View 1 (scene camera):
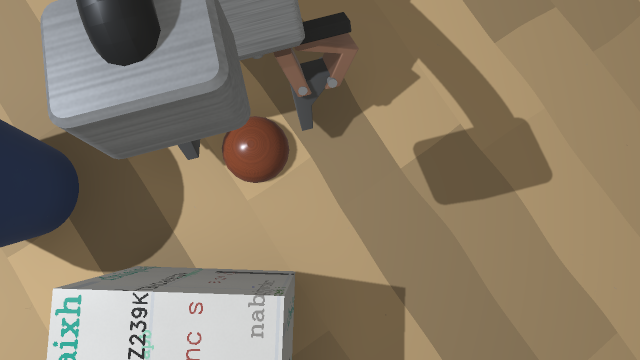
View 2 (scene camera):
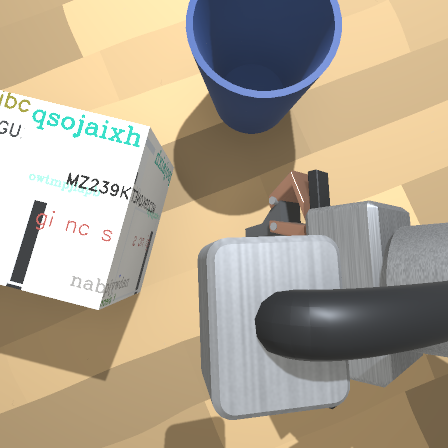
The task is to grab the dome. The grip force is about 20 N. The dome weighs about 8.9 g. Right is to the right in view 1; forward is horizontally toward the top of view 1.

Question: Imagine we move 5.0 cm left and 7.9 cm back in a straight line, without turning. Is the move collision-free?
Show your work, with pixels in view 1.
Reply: Path of the gripper's tip: (249, 133) to (152, 280)
Height above the table: 1.4 cm to 1.4 cm
After 1.6 cm, a finger hits the dome at (282, 135).
Answer: No.
